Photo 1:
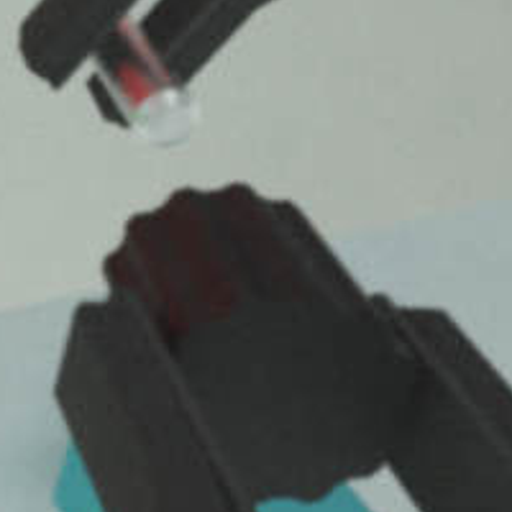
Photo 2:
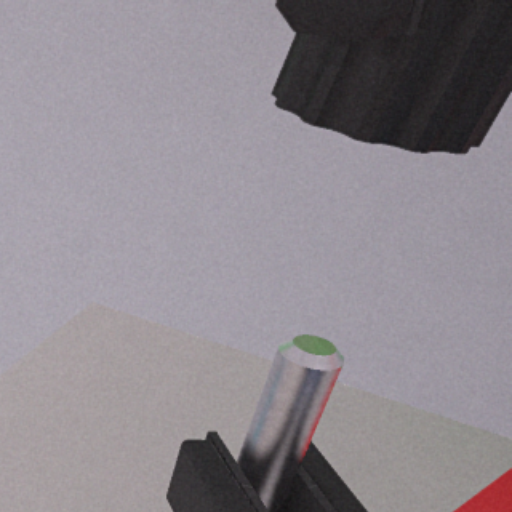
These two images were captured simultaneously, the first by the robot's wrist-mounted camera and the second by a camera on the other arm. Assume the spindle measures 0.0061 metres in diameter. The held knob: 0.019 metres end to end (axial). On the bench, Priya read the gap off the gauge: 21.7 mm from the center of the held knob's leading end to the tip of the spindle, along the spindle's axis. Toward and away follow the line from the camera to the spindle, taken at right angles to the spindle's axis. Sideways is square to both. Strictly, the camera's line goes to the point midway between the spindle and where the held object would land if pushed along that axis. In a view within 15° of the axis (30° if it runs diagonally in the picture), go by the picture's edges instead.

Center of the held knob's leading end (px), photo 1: (211, 278)
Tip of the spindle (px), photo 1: (169, 123)
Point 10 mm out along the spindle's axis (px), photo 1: (203, 172)
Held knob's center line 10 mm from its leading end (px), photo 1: (246, 339)
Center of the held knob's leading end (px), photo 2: (370, 118)
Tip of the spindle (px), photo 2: (314, 344)
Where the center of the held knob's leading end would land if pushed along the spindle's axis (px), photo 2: (294, 322)
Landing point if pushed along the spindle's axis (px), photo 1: (138, 158)

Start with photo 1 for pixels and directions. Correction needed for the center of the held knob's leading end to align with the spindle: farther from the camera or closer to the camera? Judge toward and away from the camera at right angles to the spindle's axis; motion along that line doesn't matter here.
Closer

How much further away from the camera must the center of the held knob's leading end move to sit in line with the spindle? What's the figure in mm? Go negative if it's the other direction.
-1.7

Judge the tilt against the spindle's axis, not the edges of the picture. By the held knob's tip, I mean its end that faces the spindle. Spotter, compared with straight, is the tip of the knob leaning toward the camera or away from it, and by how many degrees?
Away from the camera, 6°
